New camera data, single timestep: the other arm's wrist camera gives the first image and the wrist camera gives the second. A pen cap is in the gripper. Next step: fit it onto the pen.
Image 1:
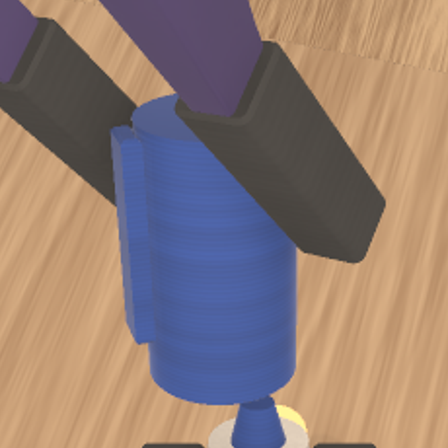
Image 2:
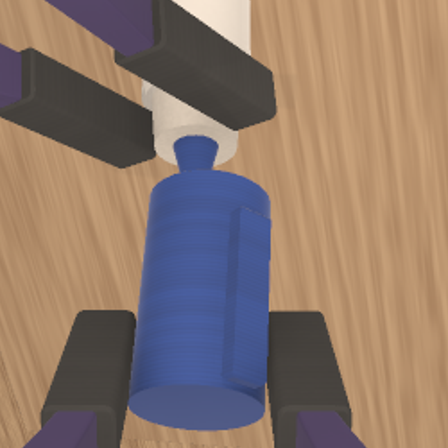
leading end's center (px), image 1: [223, 366]
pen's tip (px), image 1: [257, 401]
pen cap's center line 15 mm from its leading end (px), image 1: [220, 265]
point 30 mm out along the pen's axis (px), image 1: [252, 194]
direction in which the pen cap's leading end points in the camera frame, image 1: [0.00, 0.86, 0.50]
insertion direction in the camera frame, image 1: [0.02, 0.90, 0.44]
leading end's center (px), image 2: [210, 201]
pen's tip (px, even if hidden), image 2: [195, 178]
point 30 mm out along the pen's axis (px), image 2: [192, 347]
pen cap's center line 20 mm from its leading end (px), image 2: [202, 314]
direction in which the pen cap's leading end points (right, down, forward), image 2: [0.05, -0.85, 0.52]
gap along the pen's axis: 6.7 mm
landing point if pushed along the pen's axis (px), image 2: [210, 165]
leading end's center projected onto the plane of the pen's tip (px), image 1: [224, 409]
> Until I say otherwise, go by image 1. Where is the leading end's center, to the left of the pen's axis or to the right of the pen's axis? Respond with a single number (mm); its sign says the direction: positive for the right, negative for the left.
-4.5
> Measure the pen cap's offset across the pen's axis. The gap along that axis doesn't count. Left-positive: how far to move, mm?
-4.5 mm
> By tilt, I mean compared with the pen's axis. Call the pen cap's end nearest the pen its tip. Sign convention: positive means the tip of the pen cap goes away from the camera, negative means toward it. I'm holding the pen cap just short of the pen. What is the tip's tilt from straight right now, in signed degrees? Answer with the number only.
4.2
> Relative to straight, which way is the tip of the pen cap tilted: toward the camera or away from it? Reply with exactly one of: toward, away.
away
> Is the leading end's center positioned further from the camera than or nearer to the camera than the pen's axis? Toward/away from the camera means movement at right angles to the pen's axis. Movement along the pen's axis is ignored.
nearer
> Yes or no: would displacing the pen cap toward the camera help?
No
